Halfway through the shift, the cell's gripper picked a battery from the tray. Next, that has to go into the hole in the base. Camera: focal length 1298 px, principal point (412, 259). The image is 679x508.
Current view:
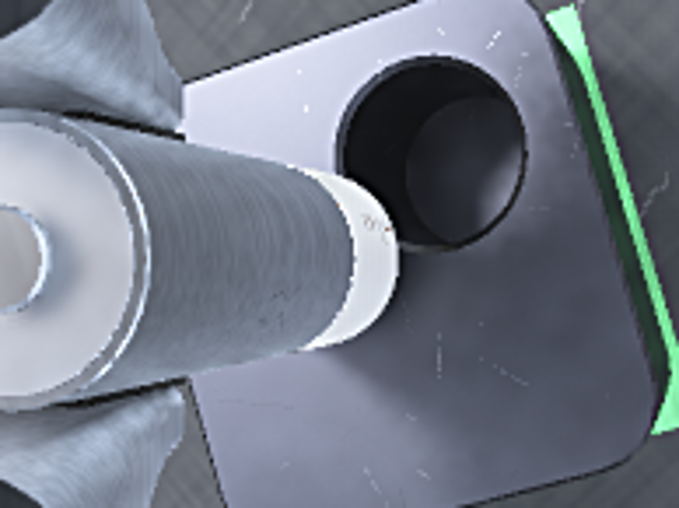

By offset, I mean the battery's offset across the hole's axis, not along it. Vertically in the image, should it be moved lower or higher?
Higher
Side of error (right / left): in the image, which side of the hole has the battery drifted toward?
Left
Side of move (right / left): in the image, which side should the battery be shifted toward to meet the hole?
Right
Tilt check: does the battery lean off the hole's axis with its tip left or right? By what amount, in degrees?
0.0°
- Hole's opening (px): (429, 154)
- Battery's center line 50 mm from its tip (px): (134, 259)
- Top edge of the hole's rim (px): (429, 62)
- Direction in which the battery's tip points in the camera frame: [0.23, 0.00, 0.97]
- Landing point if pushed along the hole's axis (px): (331, 259)
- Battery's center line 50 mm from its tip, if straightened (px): (134, 259)
